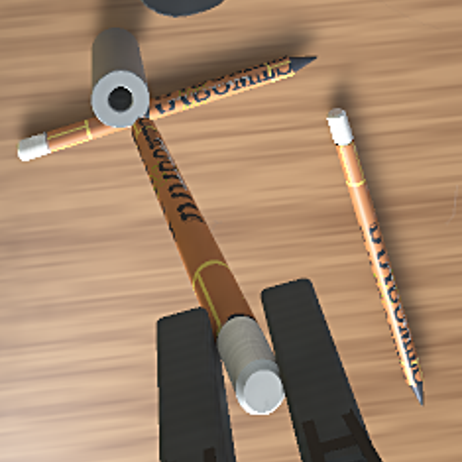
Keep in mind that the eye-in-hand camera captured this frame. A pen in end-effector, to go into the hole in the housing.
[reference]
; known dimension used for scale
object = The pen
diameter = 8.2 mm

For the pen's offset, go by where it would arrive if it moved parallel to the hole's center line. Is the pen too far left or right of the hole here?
right

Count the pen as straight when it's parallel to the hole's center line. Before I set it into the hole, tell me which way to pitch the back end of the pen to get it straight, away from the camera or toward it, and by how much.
Away from the camera by 4.3°

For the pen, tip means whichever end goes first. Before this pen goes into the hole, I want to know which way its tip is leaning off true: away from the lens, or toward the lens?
Away from the lens

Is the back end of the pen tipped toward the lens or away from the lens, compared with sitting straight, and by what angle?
Toward the lens, 4.3°

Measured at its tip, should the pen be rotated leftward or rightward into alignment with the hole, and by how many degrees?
Rightward, 5.1°

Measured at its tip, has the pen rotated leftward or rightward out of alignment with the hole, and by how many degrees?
Leftward, 5.1°

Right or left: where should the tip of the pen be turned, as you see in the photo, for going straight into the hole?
right
